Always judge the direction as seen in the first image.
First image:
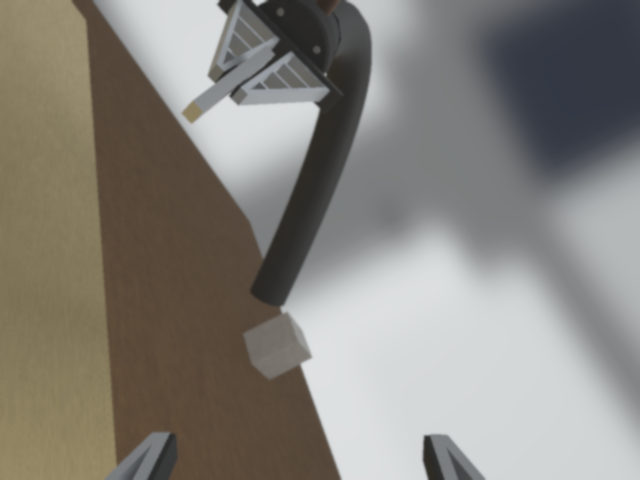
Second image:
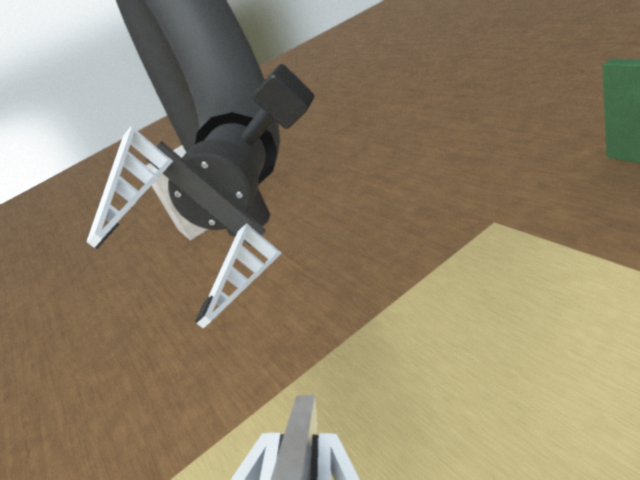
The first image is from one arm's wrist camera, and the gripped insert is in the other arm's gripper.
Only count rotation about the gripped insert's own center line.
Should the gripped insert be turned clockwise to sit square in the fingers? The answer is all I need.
no

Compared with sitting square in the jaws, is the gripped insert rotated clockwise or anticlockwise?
clockwise
